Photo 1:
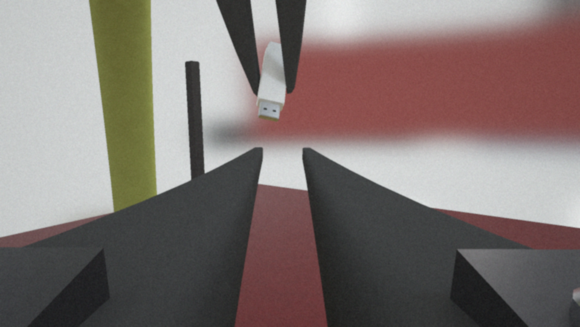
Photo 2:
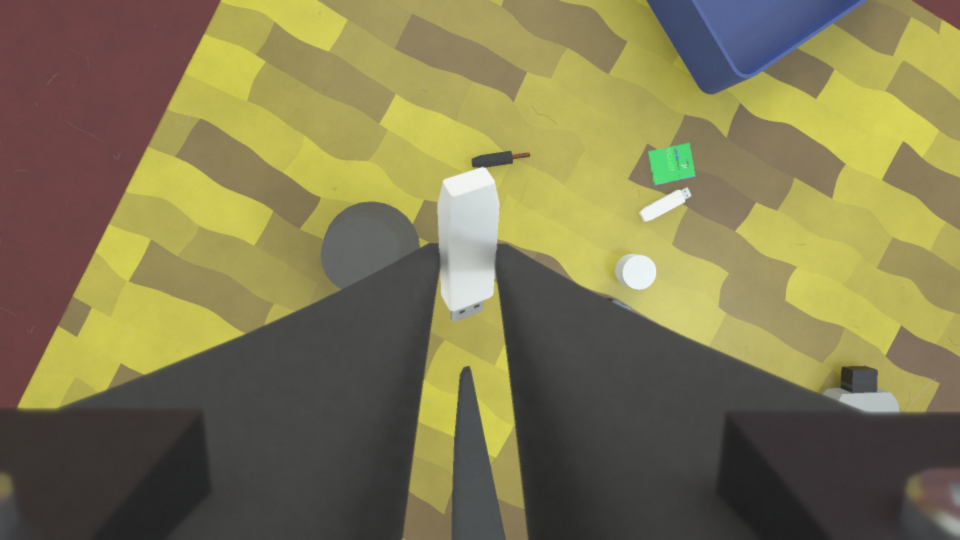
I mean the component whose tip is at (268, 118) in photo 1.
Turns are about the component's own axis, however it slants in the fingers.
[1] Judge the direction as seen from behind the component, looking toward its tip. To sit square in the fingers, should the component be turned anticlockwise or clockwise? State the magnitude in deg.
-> clockwise, 25°

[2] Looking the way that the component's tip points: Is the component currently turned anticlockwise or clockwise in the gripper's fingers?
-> anticlockwise

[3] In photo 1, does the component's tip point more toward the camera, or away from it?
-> toward
